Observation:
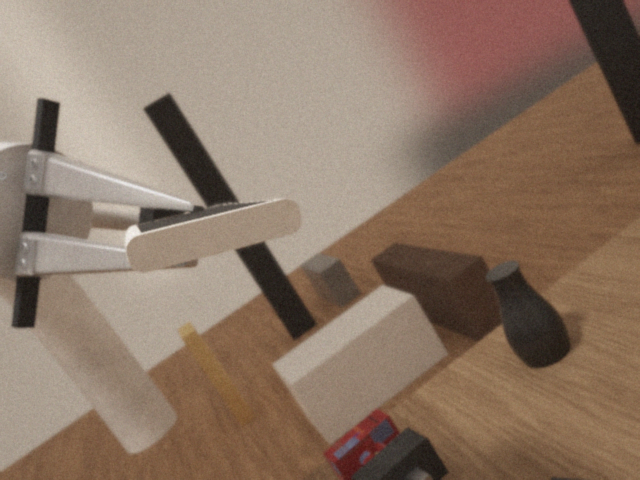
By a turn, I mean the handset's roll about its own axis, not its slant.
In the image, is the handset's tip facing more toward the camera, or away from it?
Toward
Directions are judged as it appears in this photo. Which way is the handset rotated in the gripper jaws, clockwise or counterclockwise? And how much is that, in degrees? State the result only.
Counterclockwise, 21°
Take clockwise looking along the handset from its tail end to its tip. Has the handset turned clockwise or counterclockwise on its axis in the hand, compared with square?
Clockwise
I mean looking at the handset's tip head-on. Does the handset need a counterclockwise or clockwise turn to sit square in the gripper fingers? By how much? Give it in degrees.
Clockwise, 21°
